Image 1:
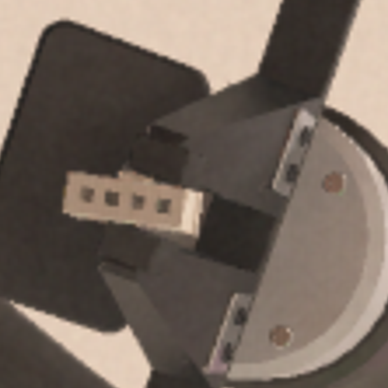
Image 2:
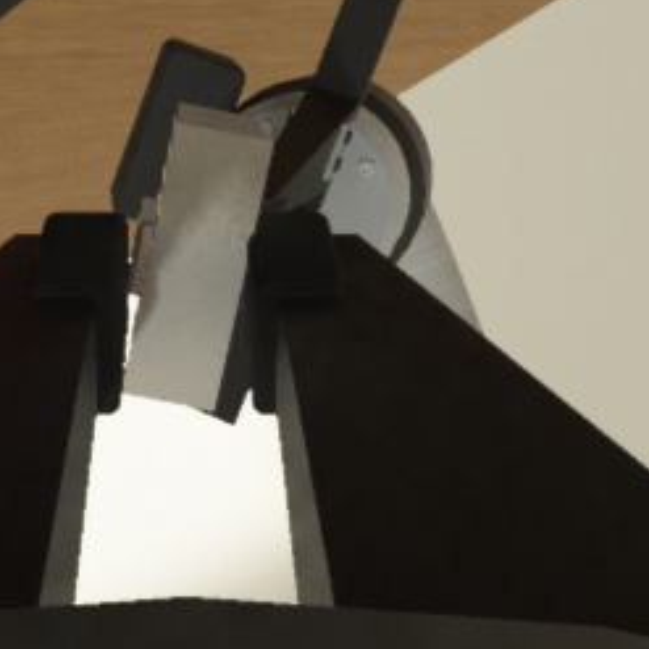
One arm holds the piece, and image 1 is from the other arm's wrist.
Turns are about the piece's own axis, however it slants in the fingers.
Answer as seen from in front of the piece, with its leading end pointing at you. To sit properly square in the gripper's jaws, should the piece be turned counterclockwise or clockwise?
clockwise
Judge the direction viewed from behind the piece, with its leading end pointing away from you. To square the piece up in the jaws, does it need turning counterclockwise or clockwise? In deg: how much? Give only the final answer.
counterclockwise, 11.6°
